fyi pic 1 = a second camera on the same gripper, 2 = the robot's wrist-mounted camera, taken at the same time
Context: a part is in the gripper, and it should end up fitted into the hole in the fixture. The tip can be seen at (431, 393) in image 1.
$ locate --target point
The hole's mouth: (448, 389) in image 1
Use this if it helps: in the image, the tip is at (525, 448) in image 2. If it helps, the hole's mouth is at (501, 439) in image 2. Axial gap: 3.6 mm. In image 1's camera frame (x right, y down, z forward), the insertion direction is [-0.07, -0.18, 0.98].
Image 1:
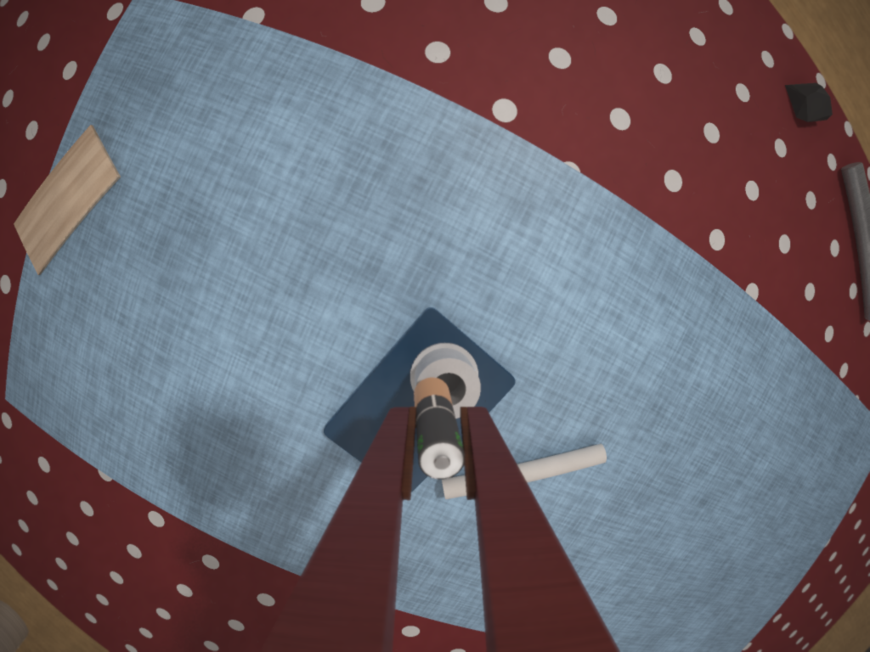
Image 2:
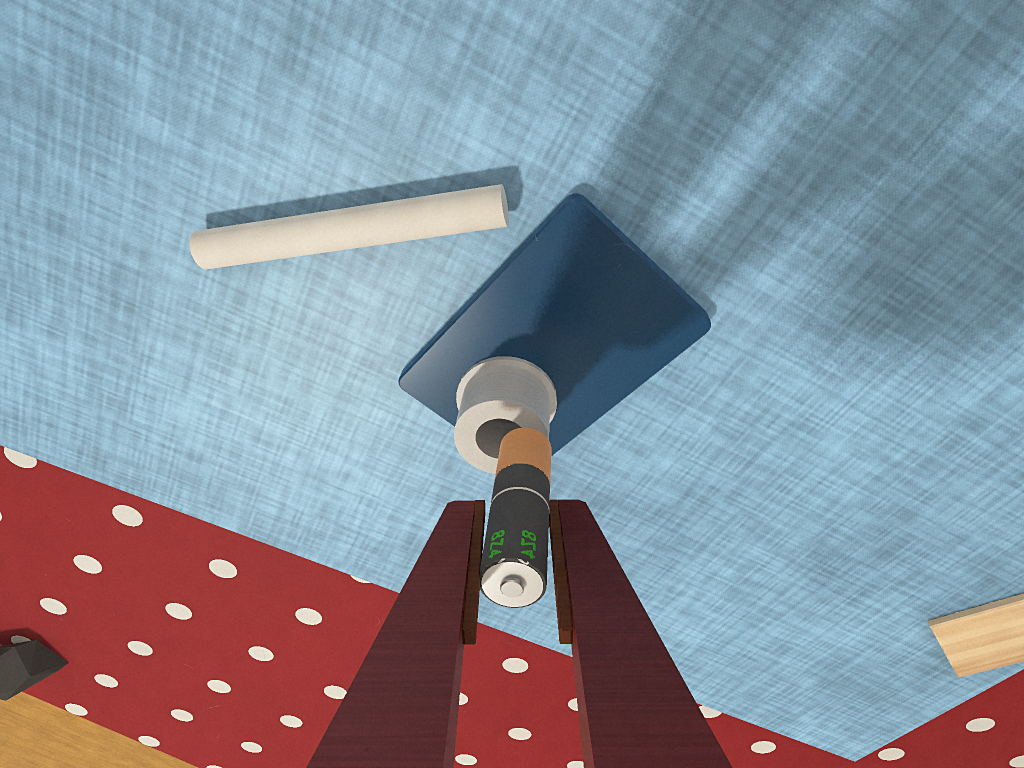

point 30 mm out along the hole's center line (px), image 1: (456, 417)
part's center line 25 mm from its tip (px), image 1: (436, 422)
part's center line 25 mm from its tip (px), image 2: (520, 506)
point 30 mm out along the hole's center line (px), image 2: (490, 517)
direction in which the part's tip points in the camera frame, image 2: [0.08, -0.48, 0.88]
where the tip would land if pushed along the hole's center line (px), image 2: (526, 440)
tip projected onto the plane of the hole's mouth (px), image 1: (431, 390)
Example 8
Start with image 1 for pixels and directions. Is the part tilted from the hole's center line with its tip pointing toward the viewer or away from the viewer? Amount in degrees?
5° toward
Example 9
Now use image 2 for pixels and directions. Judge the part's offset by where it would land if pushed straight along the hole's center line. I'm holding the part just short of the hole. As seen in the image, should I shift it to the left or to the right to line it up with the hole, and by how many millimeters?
To the left, 7.2 mm
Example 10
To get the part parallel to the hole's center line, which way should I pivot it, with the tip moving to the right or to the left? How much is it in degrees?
1° left
